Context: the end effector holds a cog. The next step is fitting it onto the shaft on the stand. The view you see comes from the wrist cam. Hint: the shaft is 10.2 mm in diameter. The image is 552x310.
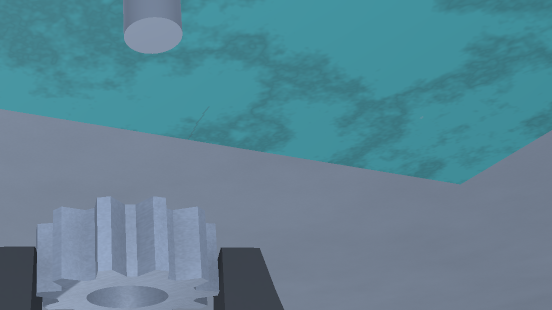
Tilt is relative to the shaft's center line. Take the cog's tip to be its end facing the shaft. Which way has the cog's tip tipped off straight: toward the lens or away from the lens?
Toward the lens, by 2°.
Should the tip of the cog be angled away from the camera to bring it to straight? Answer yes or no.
yes
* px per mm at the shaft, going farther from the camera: 3.6
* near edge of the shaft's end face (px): [153, 17]
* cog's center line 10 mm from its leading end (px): [127, 287]
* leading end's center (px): [125, 230]
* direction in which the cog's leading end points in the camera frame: [-0.02, -0.95, 0.31]
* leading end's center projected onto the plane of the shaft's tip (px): [121, 62]
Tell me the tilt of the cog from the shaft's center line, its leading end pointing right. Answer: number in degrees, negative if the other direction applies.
0
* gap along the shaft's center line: 33.6 mm
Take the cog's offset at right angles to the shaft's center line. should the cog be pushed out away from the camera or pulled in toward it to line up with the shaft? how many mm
pulled in toward the camera, 7.3 mm
